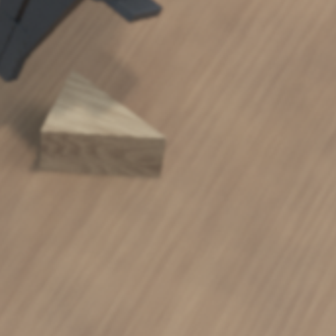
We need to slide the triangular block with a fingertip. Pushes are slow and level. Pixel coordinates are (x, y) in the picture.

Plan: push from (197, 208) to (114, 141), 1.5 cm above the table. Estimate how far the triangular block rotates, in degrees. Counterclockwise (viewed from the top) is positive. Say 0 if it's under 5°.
28
